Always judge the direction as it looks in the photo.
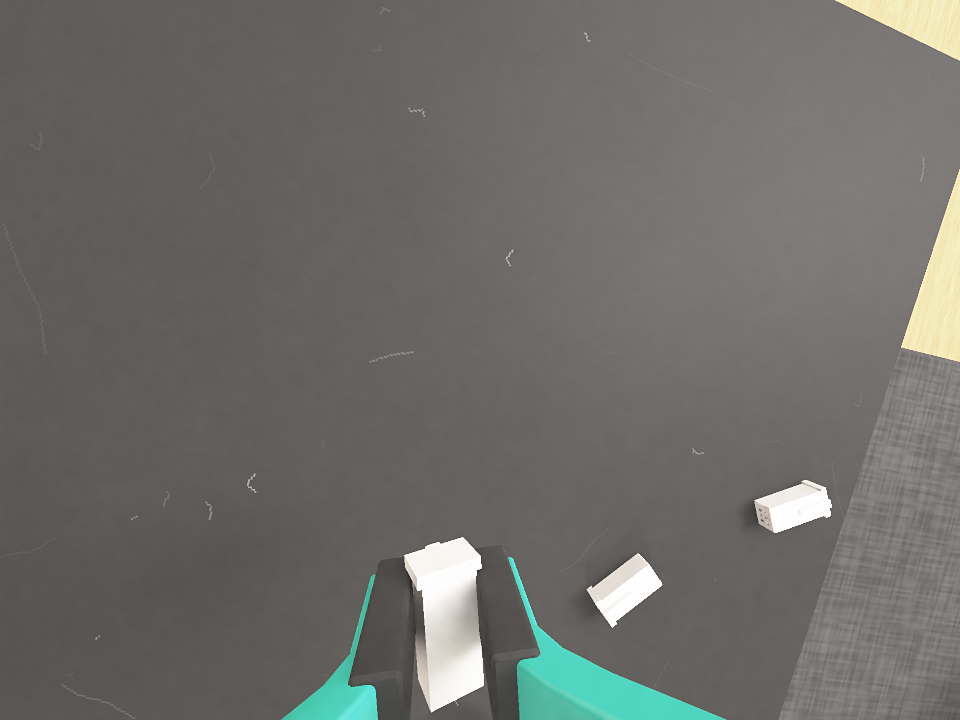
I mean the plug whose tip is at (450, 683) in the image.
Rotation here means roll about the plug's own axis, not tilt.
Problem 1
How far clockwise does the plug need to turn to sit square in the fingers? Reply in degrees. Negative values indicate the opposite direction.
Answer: +20

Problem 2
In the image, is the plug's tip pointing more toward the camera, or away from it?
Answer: Away
